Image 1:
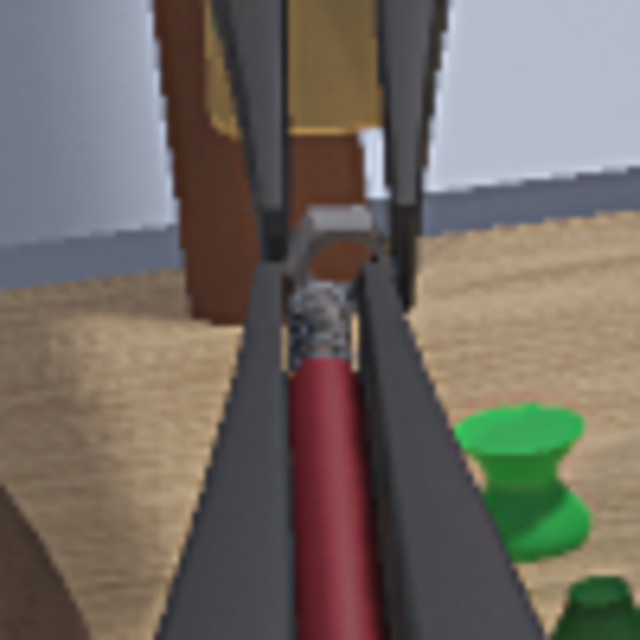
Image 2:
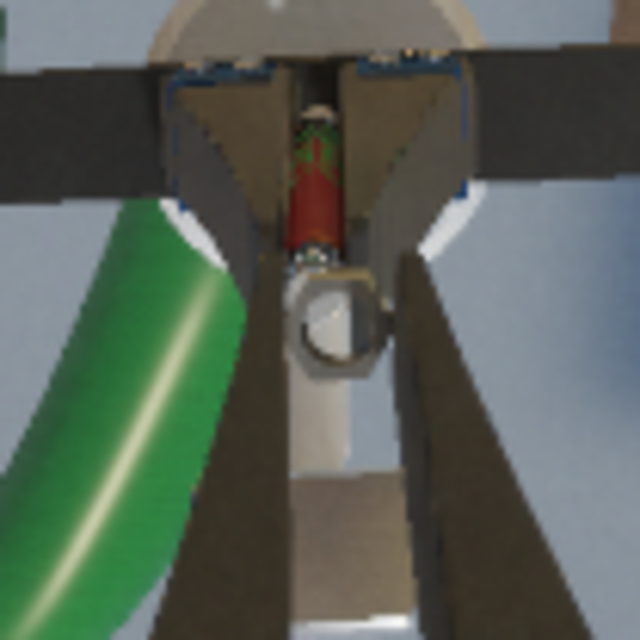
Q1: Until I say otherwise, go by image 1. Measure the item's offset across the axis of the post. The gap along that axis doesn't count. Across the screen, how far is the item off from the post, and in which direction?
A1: 2.8 mm to the right
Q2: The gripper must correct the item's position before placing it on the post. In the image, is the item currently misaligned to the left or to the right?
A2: To the right
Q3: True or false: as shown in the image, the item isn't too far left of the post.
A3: True
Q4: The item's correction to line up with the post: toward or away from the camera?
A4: Away
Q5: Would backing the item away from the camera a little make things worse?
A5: No
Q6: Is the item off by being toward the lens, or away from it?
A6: Toward the lens, 1.2 mm.
